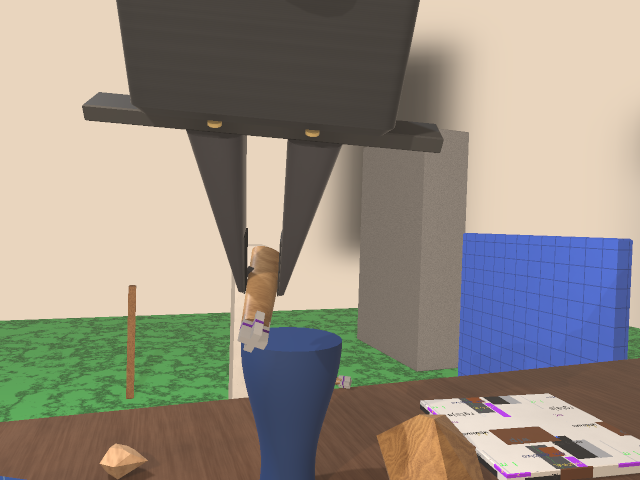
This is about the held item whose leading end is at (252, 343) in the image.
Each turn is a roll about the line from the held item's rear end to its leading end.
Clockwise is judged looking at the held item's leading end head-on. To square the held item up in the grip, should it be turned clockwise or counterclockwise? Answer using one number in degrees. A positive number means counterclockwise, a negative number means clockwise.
20
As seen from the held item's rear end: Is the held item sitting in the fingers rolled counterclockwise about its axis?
Yes
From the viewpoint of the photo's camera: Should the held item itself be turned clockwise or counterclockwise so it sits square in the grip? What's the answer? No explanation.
Counterclockwise
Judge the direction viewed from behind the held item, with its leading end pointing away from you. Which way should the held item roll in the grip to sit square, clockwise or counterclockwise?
Clockwise
